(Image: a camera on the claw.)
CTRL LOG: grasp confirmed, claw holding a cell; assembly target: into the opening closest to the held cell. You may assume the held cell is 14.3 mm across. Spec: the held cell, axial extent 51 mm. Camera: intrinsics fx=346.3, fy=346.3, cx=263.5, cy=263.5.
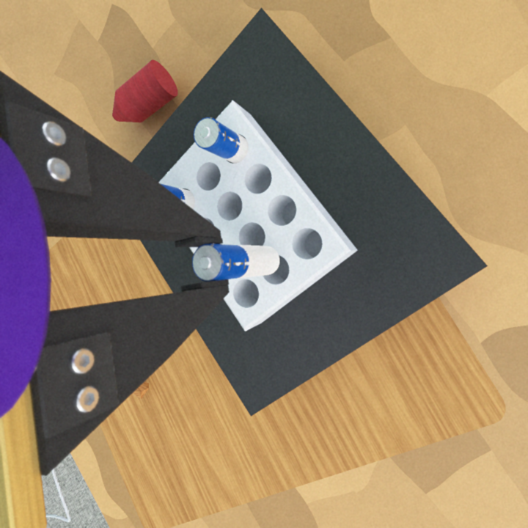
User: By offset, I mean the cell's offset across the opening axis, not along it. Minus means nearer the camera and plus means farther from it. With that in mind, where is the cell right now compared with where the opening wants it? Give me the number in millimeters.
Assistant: +1.6 mm
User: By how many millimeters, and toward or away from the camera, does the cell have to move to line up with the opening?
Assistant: 1.6 mm toward the camera.
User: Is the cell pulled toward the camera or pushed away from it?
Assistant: pushed
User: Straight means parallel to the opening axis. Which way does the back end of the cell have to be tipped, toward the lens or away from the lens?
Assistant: Toward the lens
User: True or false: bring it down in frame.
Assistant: True
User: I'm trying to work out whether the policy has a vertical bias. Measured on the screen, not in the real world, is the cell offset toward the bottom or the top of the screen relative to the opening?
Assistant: Top
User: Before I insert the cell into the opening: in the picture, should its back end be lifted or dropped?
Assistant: Dropped
